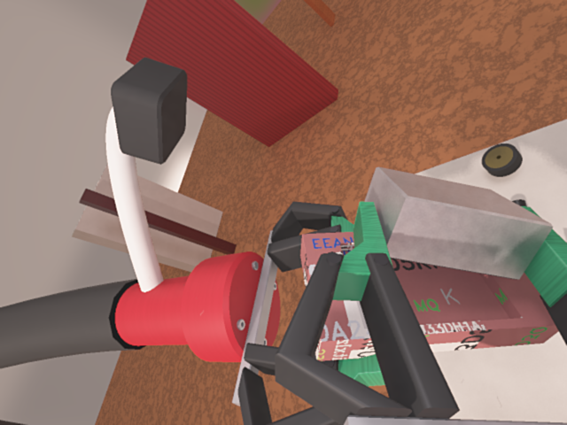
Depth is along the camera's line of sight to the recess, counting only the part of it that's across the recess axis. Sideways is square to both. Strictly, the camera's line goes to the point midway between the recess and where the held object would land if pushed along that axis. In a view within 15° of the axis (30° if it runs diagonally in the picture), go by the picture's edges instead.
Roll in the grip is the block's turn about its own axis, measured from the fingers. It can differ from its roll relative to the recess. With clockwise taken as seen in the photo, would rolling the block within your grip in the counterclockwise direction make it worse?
Yes

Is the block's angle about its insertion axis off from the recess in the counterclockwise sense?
No.

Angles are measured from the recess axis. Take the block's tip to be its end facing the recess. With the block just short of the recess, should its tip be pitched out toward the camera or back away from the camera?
Back away from the camera

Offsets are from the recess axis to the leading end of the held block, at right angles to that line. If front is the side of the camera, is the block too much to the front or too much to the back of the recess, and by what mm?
Too much to the back, 10.0 mm.

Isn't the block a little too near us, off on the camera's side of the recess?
No

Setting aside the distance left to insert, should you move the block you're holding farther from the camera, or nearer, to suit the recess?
Nearer
